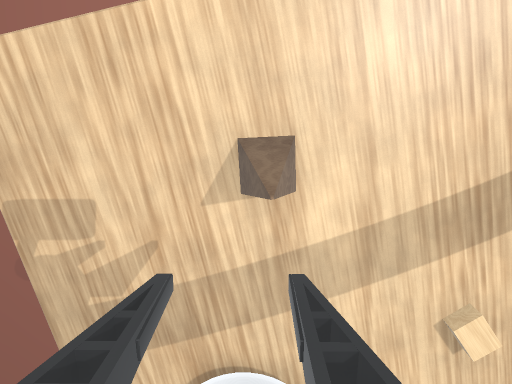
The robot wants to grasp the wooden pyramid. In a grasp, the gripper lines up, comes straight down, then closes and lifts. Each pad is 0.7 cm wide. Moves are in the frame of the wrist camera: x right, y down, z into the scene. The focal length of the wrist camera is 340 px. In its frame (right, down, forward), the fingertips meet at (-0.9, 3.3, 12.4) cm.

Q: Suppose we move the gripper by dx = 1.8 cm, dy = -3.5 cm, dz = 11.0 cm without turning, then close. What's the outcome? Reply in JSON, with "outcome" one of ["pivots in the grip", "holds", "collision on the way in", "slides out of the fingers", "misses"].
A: {"outcome": "holds"}

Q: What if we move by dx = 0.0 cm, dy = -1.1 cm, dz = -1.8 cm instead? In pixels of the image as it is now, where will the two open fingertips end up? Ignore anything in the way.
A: (159, 260) and (293, 261)

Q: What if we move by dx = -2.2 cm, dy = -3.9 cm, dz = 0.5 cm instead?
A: (117, 175) and (228, 175)
